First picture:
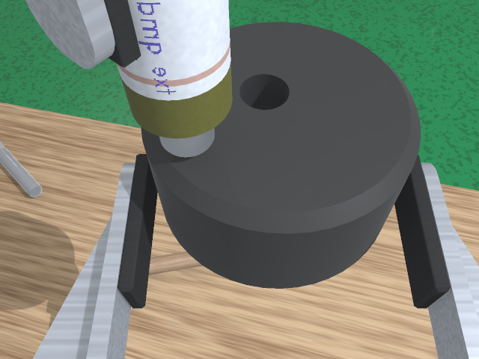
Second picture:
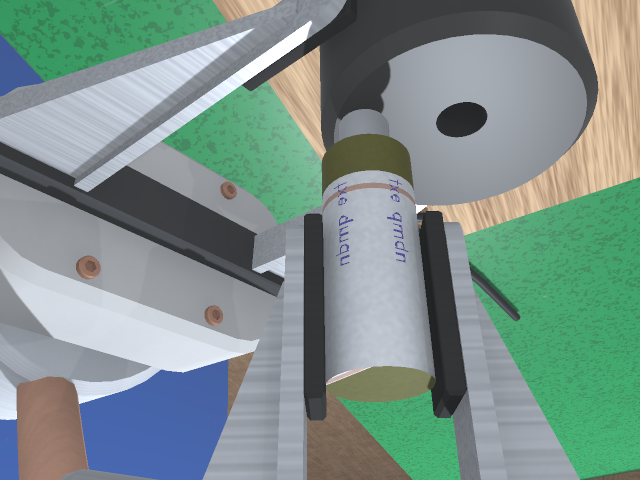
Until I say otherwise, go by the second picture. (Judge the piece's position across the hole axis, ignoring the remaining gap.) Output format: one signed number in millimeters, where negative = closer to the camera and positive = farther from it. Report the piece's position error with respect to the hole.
-4.1
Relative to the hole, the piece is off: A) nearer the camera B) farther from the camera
A
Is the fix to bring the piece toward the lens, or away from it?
Away from the lens, 4.1 mm.
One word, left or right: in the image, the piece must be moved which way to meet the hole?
right
